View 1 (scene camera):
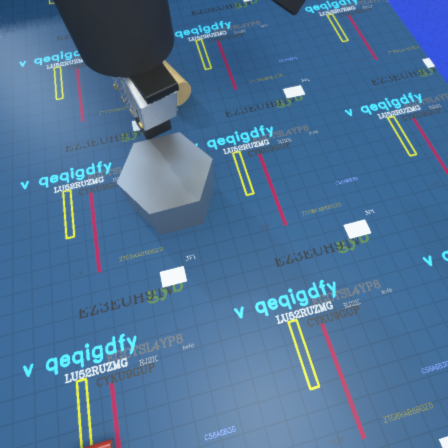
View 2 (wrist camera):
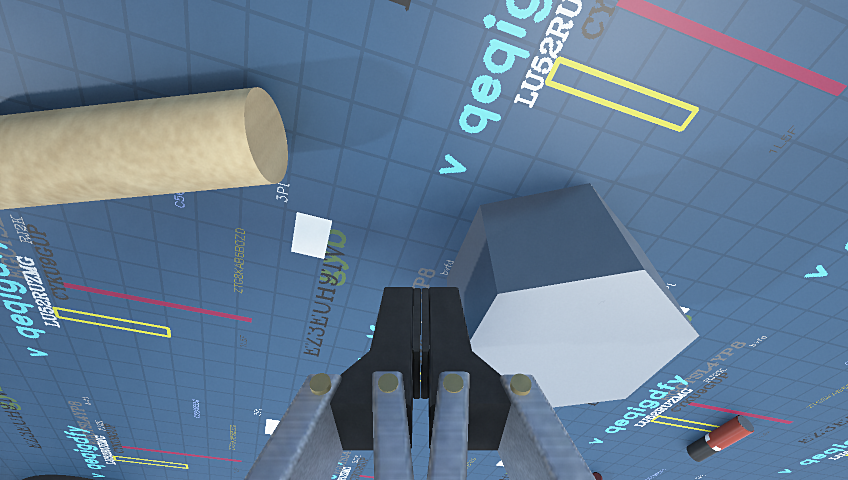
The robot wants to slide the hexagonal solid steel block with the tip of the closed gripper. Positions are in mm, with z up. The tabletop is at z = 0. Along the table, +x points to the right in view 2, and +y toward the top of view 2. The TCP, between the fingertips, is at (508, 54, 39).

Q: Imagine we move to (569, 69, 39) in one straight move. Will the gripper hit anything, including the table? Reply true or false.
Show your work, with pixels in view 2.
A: Path of the gripper's tip: (421, 313) to (633, 277)
Height above the table: 39 mm to 39 mm
After 4 mm, a finger hits the hexagonal solid steel block at (468, 346).
Answer: true
